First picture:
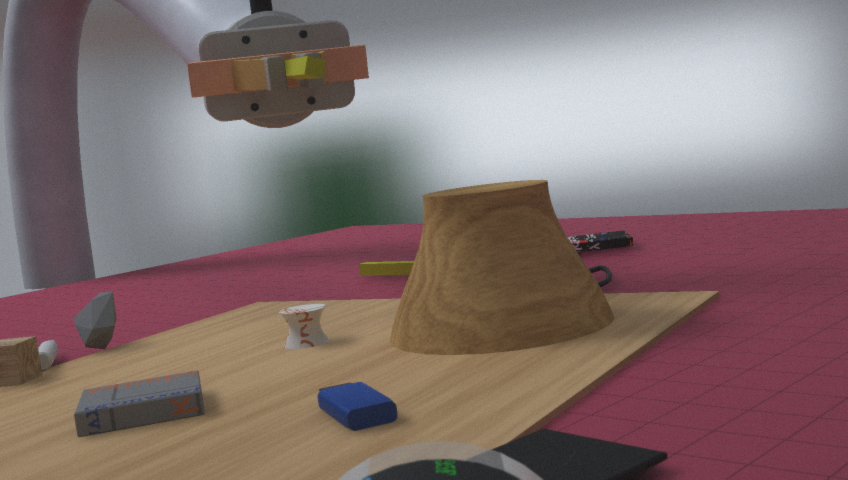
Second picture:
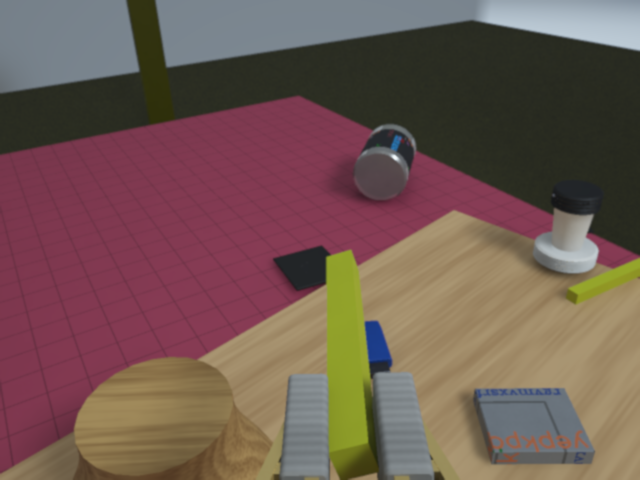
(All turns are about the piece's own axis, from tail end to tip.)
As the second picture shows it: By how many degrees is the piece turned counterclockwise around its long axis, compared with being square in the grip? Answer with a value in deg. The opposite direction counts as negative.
17
